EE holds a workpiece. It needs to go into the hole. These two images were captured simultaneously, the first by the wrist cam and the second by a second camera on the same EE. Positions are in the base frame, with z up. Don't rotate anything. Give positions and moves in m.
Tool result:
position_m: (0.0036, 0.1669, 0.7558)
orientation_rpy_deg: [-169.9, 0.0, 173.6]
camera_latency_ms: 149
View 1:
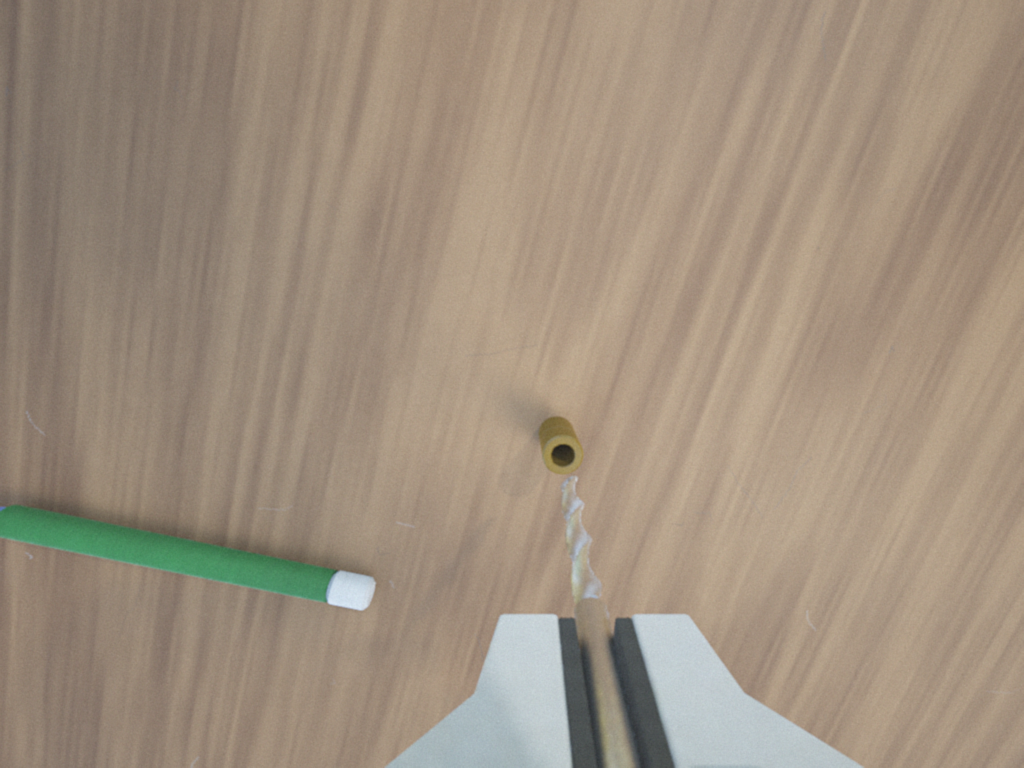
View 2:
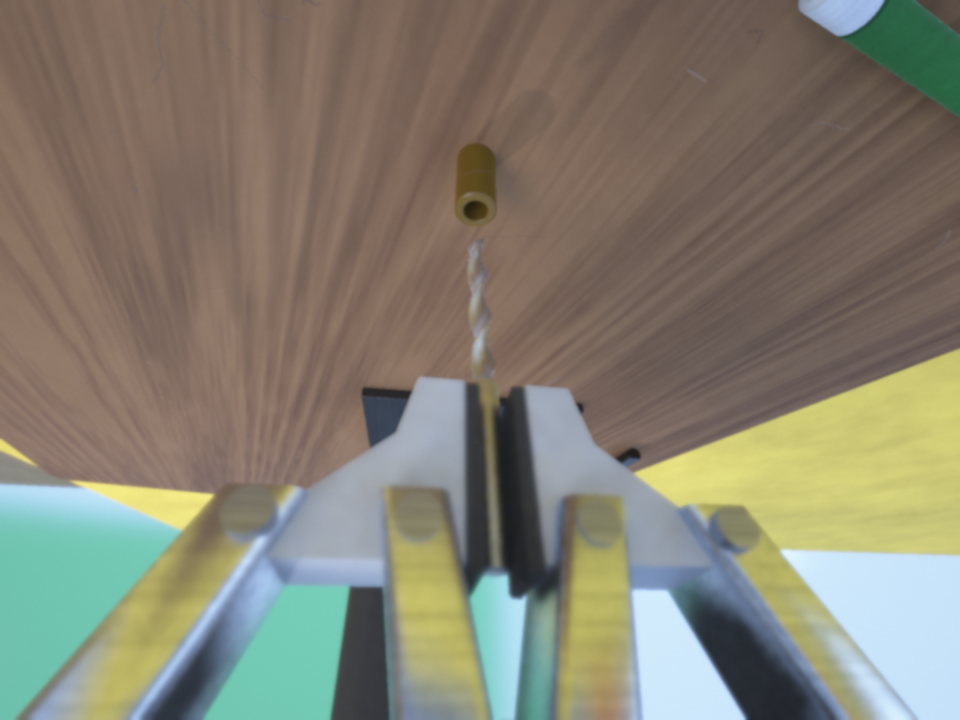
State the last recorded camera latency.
149 ms
